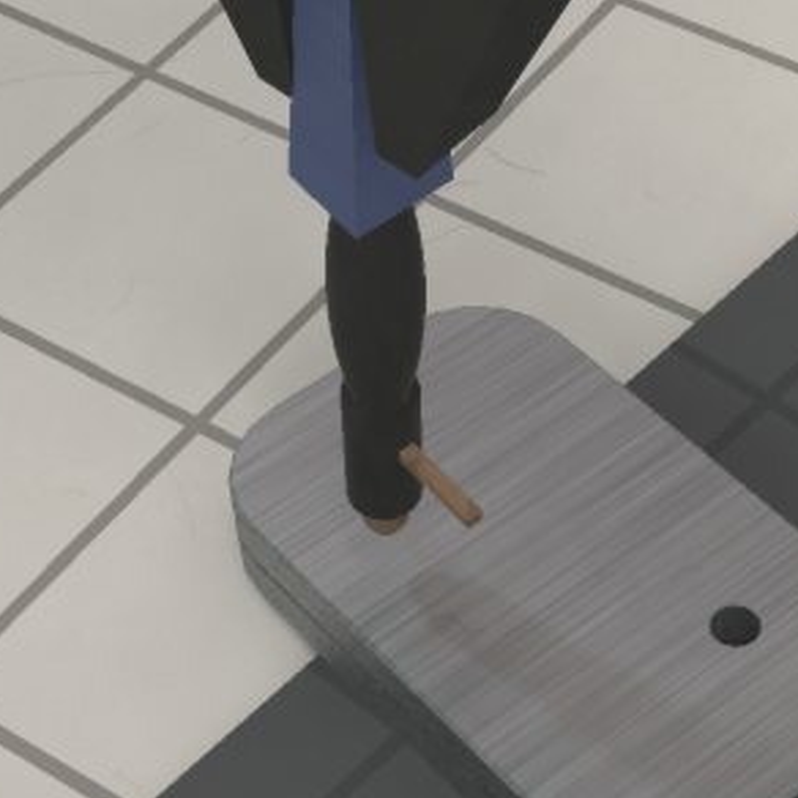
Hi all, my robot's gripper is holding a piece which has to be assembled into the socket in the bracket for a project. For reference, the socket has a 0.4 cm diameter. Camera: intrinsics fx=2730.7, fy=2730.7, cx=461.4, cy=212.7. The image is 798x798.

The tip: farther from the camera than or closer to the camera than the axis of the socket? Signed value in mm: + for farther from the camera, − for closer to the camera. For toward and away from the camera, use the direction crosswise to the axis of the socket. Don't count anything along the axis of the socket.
8

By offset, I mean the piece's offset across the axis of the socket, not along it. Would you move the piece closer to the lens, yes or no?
Yes

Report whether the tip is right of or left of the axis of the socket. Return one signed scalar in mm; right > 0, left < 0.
-27

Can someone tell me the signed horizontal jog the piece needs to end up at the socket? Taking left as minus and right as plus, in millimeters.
+27 mm

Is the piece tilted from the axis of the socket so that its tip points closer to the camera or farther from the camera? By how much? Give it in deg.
farther, 4.8°

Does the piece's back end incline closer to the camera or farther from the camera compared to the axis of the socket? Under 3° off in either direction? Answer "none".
closer

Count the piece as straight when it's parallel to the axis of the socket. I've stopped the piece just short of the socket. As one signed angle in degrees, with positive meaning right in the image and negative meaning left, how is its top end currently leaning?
2.9°
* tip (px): (386, 522)
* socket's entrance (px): (735, 626)
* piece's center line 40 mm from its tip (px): (371, 181)
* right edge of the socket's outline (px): (761, 624)
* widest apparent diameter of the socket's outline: 52 px
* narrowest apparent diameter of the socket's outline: 41 px
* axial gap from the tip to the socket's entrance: 5 mm
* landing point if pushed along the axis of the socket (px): (391, 564)
